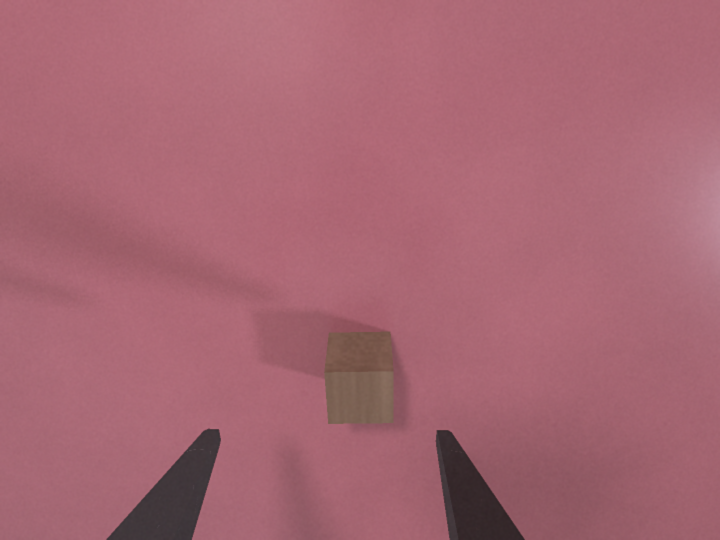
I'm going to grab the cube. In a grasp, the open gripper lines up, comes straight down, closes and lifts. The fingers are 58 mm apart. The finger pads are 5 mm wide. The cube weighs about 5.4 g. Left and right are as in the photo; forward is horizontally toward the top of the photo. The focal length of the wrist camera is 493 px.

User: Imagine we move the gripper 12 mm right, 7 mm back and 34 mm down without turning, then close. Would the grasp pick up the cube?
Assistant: Yes.

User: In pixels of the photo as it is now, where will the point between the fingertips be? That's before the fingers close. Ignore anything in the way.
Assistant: (371, 372)

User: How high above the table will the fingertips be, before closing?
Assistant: 7 mm
